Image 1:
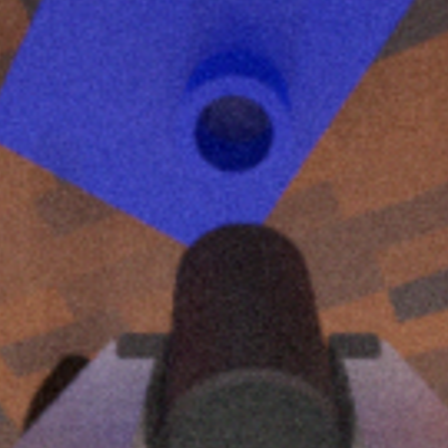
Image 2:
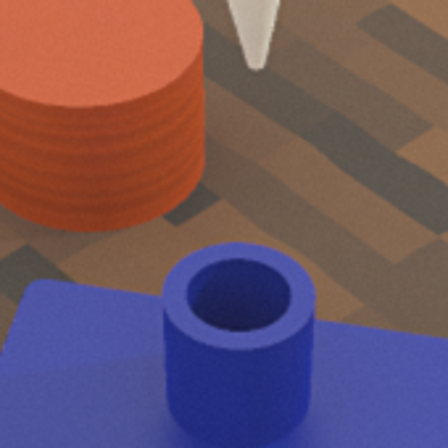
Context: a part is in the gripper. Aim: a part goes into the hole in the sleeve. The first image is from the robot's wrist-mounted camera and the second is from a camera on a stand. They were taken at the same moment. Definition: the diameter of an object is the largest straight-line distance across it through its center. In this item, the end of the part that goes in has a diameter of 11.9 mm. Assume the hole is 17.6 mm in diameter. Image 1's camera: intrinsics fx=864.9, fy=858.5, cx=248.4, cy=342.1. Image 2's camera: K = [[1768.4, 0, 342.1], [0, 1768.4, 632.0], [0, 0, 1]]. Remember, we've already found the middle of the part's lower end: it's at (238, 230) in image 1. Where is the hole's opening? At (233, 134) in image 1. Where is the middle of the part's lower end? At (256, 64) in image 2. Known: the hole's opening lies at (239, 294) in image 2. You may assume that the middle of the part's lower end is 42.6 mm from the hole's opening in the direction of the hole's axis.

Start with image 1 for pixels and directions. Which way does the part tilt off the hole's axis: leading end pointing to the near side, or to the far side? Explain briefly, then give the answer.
If it were straight, the part would be seen about 25° from end-on
It's seen about 23° from end-on
Its tail end leans 25 - 23 = 2° to the near side, so its leading end points to the far side
Answer: Far side
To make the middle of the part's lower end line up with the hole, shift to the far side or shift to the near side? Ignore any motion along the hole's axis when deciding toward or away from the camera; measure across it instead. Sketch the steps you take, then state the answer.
Image 1: leading end at (238, 230), hole at (233, 134)
Image 2: leading end at (256, 64), hole at (239, 294)
Let g be the gap along the axis, d the offset away from image 1's camera, and s the offset to the right in image 1
s ≈ 2.5 mm
In image 1 it looks 16.5 mm out along the axis: 0.32 g + 0.95 d - 0.02 s = 16.5
In image 2 it looks 33.4 mm out along the axis: 0.73 g + 0.18 d + 0.66 s = 33.4
Solving: g = 42.7 mm, d = 3.0 mm
Answer: Near side
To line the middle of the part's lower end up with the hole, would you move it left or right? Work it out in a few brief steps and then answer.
Leading end at (238, 230), hole at (233, 134)
Gap along the axis ≈ 42.6 mm
Pushed straight in, it lands at (244, 149)
Its miss has a component of 11.7 px right
Scale that way ≈ 4.6 px/mm
Offset = 11.7 / 4.6 = 2.5 mm
Answer: Left
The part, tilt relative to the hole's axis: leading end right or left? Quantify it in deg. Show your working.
Leading end at (238, 230)
50 mm back along its center line: (249, 385)
If it were straight, that would be at (228, 393)
The difference has a component of 19.7 px right
At about 7.83 px/mm, that's 19.7 / 7.83 = 2.5 mm
Its tail end leans asin(2.5 / 50) = 3° that way, so its leading end points left
Answer: 3 degrees left
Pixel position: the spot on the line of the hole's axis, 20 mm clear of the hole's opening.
(230, 167)
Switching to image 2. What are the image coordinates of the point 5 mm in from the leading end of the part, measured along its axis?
(255, 34)
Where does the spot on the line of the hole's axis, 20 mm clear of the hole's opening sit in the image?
(239, 199)
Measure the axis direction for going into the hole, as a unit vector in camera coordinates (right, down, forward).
[-0.05, 0.59, 0.81]
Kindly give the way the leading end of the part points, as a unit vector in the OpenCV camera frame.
[-0.01, 0.62, 0.78]
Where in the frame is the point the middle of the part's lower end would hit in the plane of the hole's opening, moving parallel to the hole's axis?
(253, 281)
